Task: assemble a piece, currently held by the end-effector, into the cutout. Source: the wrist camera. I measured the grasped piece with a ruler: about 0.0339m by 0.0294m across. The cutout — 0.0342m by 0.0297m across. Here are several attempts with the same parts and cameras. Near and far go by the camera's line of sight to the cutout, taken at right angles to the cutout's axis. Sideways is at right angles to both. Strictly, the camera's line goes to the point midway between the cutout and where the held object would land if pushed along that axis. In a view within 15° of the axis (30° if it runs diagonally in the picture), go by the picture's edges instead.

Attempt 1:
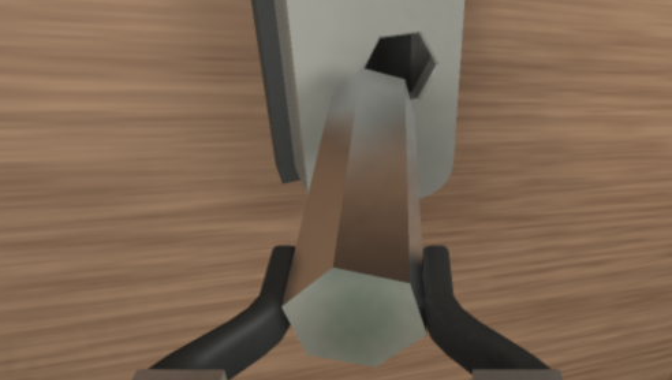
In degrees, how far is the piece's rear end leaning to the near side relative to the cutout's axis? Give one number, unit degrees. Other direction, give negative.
13
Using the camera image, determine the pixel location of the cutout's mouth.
(400, 70)
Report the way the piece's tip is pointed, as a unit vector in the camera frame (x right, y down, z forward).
[0.00, -0.56, 0.83]

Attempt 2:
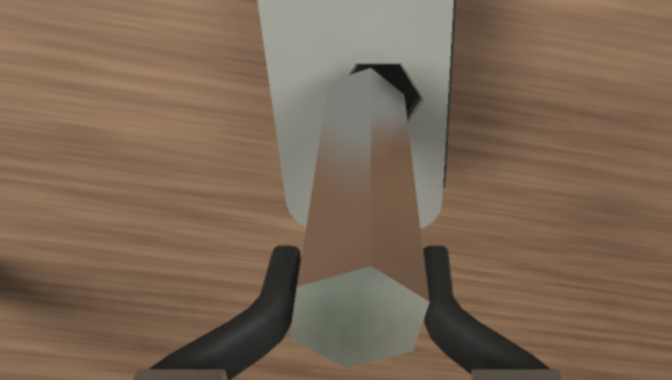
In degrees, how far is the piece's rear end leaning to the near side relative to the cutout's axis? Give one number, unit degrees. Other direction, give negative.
0
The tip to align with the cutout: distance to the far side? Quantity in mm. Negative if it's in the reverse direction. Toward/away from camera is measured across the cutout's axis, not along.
0.6
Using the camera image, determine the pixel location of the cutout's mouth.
(379, 99)
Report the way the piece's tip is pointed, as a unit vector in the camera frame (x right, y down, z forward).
[-0.04, -0.55, 0.83]

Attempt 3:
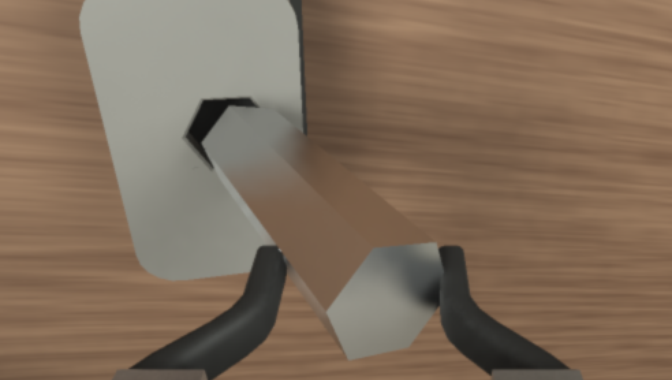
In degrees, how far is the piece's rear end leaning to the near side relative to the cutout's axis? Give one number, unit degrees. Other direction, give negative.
6
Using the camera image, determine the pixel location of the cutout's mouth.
(231, 135)
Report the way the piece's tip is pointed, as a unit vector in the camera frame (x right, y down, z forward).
[-0.52, -0.38, 0.76]

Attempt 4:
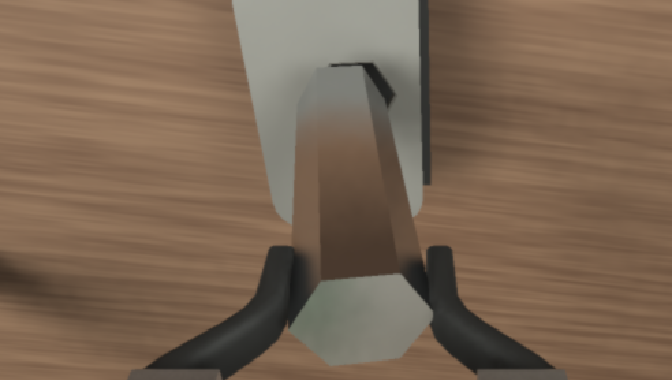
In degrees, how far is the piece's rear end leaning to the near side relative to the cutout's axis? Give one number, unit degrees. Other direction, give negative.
-2
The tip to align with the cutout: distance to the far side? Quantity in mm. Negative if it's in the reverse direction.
6.1
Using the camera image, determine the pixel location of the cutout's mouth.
(354, 97)
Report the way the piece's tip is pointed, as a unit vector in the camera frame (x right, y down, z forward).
[-0.13, -0.58, 0.80]

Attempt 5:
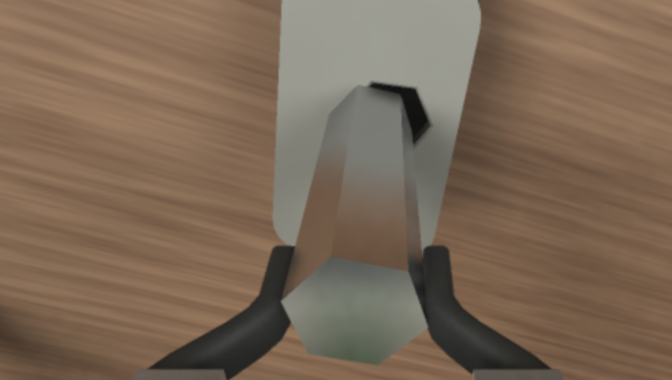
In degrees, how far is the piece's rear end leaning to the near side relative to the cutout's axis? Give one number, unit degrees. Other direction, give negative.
0
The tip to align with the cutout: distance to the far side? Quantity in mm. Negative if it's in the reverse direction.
-1.2
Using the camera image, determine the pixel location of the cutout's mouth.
(388, 121)
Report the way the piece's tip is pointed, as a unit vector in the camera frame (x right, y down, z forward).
[-0.01, -0.49, 0.87]

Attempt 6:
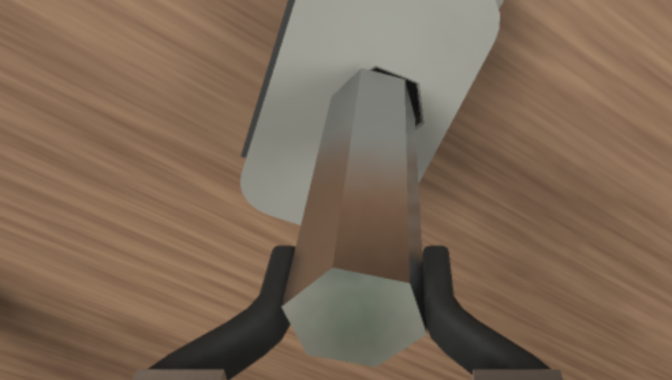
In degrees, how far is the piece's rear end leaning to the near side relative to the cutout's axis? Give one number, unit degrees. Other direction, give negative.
0
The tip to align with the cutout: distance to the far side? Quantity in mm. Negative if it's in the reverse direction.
1.2
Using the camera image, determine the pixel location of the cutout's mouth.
(382, 108)
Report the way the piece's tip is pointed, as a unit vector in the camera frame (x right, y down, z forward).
[0.00, -0.56, 0.83]

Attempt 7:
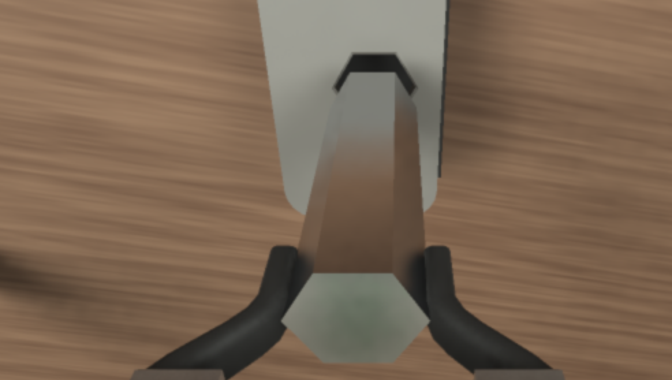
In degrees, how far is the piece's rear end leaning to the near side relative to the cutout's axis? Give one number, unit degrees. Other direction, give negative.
0
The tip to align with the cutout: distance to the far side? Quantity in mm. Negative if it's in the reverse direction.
0.0
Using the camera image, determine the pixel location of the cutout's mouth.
(375, 88)
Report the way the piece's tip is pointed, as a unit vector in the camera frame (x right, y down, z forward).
[0.00, -0.56, 0.83]

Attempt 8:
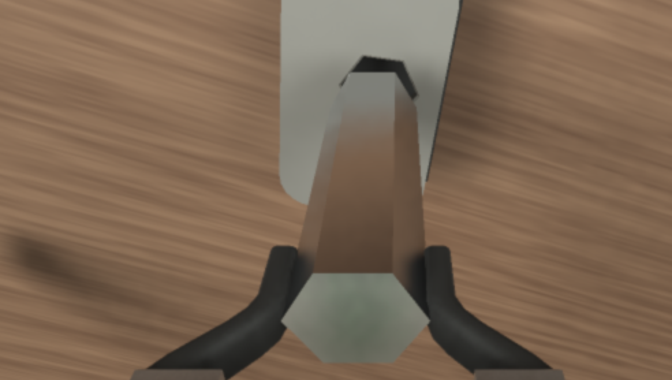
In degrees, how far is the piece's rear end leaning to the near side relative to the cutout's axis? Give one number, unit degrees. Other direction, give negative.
1
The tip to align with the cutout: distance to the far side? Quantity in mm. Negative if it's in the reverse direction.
6.8
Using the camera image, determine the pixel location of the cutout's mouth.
(379, 90)
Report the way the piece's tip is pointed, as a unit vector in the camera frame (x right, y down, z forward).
[0.00, -0.56, 0.83]
